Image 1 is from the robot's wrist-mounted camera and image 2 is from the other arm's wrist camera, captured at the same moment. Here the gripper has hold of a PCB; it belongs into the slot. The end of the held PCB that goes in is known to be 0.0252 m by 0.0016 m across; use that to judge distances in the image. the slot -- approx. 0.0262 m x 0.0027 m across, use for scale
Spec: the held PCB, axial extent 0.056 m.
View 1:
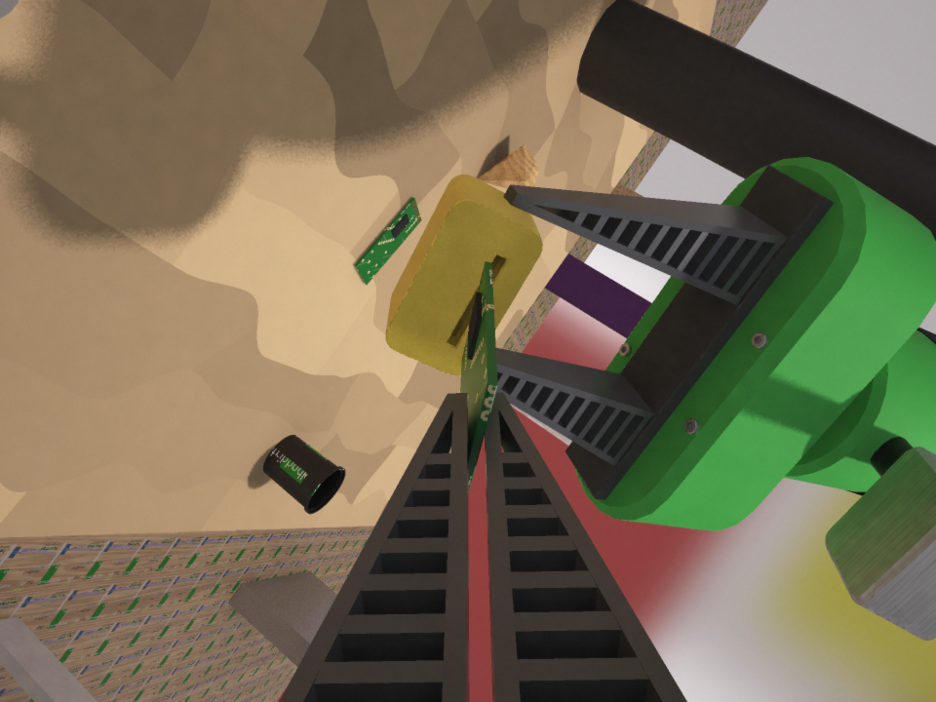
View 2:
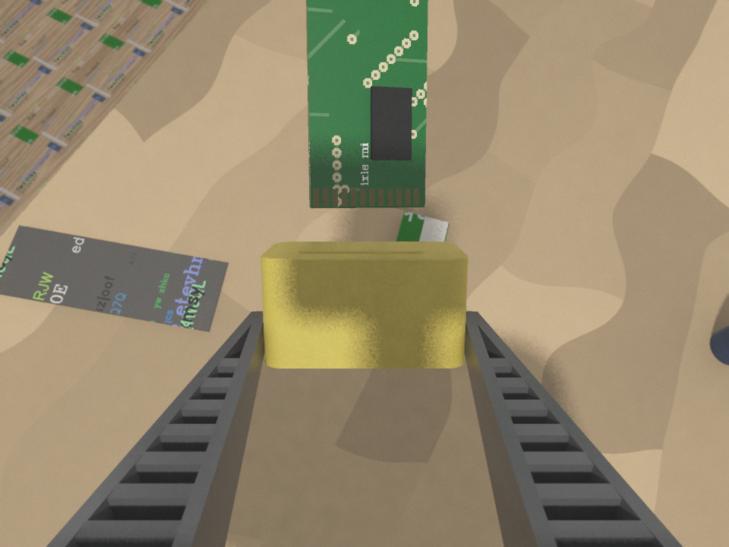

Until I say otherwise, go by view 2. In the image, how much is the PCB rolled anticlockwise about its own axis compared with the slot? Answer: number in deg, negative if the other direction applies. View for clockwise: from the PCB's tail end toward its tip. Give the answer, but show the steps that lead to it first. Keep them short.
Across its tip, its midline runs from (310, 208) to (423, 207)
Matched to the slot, that would run from (309, 207) to (427, 207)
So it's rolled about 16° anticlockwise
=> 16
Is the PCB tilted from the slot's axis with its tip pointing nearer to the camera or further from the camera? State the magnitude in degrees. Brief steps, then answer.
If it were straight, the PCB would be seen about 85° from end-on
It's seen about 88° from end-on
Its tail end leans 88 - 85 = 3° further from the camera, so its tip points nearer to the camera
=> 3° nearer
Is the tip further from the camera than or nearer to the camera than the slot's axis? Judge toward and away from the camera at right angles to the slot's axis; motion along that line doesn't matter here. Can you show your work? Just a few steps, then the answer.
View 2: tip at (368, 207), slot at (361, 252)
View 1: tip at (476, 312), slot at (475, 302)
Let g be the gap along the axis, d the offset away from view 2's camera, and s the offset to the right in view 2
s ≈ 1.5 mm
In view 2 it looks 9.5 mm out along the axis: 0.99 g + 0.16 d = 9.5
In view 1 it looks -0.1 mm across the axis (right is positive): -0.83 d + 0.56 s = -0.1
Solving: g = 9.4 mm, d = 1.1 mm
=> Further
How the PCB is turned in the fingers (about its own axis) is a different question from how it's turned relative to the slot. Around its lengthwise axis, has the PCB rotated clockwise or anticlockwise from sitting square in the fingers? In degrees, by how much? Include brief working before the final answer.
Across its tip, its midline runs from (310, 208) to (423, 207)
Square in the fingers, that would run from (314, 208) to (417, 206)
So it's rolled about 13° clockwise
=> 13° clockwise
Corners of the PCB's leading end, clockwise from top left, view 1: (484, 260), (491, 262), (468, 360), (461, 359)
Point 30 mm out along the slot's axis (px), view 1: (482, 362)
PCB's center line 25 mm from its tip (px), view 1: (475, 362)
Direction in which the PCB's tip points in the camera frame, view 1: [0.01, -0.45, 0.89]
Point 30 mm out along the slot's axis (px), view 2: (361, 106)
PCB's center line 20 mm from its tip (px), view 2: (368, 110)
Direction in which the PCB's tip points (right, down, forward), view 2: [0.00, 0.99, 0.15]
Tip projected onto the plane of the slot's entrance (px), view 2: (368, 251)
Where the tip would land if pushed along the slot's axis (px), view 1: (474, 296)
